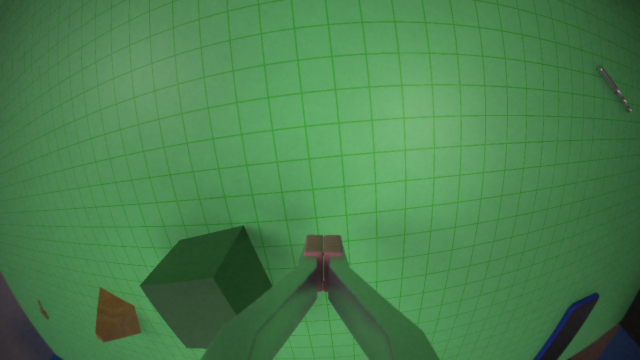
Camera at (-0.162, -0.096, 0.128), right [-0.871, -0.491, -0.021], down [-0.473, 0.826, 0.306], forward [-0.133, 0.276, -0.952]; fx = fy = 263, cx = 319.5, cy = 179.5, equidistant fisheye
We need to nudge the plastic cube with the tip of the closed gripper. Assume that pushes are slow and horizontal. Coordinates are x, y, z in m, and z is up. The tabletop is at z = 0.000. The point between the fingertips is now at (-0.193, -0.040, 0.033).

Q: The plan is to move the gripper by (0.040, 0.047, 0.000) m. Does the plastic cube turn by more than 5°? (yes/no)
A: yes
